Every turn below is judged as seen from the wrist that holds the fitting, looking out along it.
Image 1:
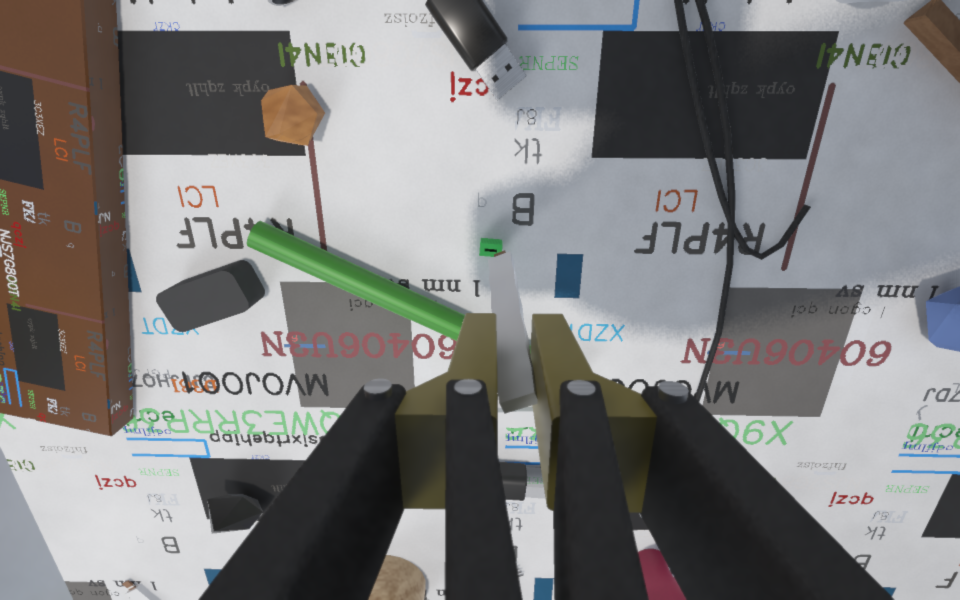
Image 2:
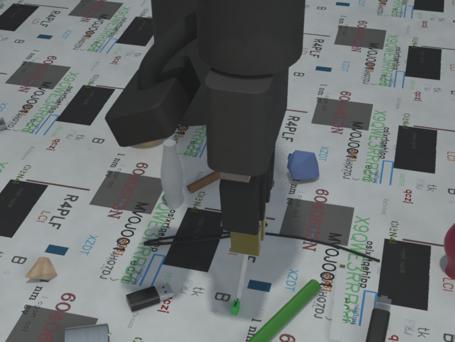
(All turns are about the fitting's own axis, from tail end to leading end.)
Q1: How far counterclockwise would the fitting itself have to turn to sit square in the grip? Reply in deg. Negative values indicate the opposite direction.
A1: -21.4
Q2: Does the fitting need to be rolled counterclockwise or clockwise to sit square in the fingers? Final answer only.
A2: clockwise
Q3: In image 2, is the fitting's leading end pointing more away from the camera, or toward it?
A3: away
